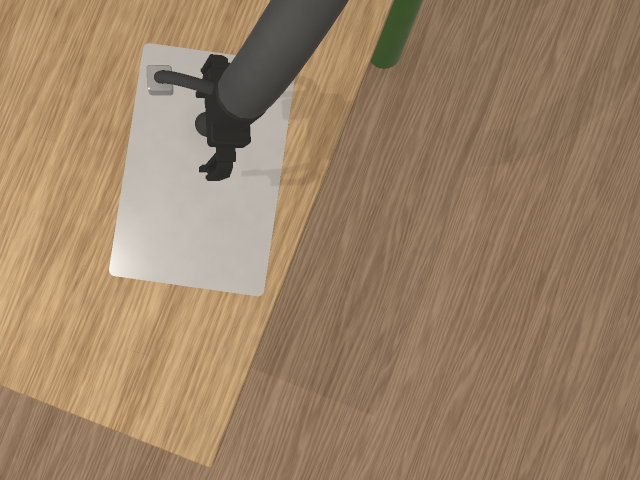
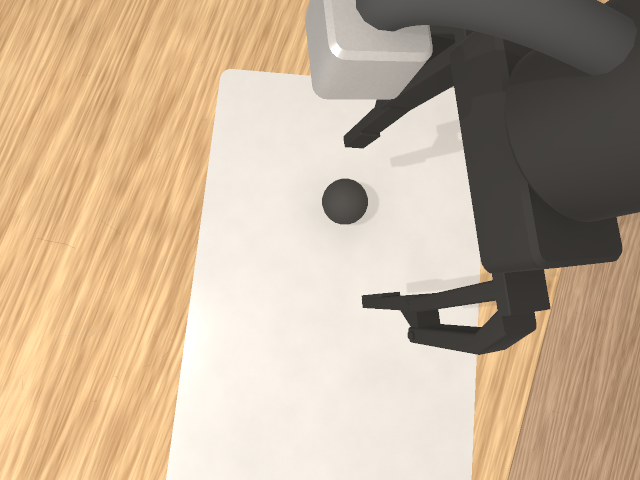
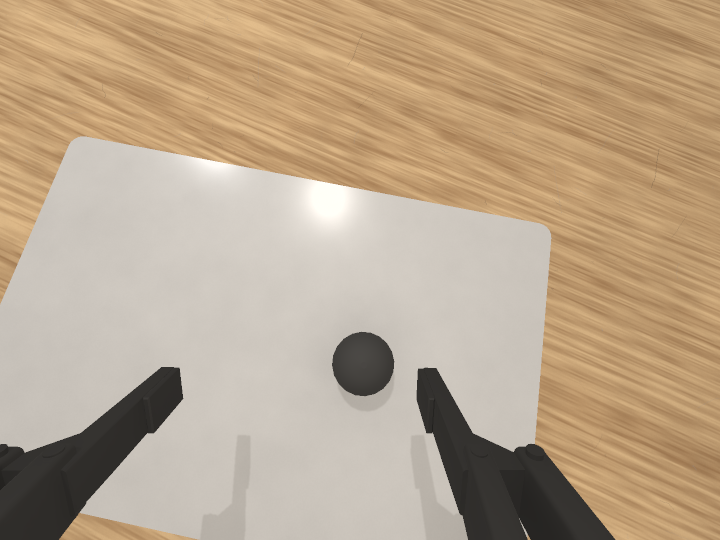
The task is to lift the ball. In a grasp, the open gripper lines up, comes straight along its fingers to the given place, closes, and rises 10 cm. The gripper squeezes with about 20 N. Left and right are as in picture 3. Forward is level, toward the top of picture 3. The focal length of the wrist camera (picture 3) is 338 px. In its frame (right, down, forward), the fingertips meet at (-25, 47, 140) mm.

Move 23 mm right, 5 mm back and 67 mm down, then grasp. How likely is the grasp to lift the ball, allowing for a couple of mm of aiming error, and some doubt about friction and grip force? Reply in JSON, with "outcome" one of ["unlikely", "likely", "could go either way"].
{"outcome": "likely"}

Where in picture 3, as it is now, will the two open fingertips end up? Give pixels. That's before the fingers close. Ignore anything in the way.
(274, 378) and (434, 378)
